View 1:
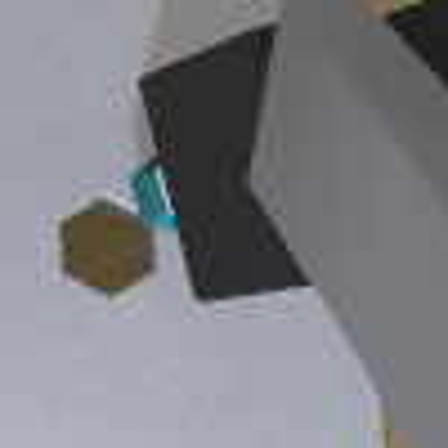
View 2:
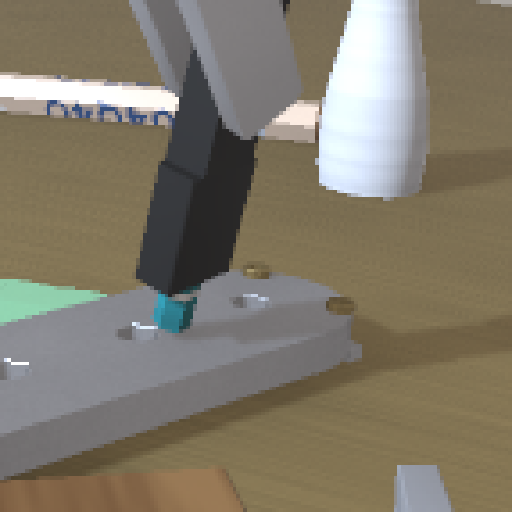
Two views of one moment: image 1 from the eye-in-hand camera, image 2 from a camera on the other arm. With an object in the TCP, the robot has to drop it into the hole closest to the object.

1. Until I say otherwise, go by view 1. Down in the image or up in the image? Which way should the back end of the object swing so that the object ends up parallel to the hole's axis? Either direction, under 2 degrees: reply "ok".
ok

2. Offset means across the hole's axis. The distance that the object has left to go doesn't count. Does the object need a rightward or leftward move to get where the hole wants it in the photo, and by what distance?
Leftward, 3.6 mm

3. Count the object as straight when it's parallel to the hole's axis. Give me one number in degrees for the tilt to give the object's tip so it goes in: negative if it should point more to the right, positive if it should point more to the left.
-13°

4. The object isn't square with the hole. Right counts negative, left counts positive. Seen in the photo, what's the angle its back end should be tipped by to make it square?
13°

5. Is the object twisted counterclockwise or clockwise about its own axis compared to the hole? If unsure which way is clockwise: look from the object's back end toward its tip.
counterclockwise

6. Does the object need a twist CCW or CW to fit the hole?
It needs a 12° twist CW.

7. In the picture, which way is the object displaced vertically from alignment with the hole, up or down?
Up
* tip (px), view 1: (170, 192)
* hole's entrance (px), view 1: (107, 245)
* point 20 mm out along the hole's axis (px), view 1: (141, 222)
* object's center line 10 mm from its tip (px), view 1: (230, 175)
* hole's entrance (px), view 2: (136, 333)
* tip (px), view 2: (171, 323)
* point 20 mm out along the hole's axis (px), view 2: (141, 194)
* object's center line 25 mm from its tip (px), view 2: (209, 160)
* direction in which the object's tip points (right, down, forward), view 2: [-0.21, 0.77, 0.60]
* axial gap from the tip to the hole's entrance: 1.9 mm
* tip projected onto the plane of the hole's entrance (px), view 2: (170, 336)
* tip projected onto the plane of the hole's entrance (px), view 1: (166, 195)

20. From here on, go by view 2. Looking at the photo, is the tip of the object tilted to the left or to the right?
To the left.

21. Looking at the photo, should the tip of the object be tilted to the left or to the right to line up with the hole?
To the right.
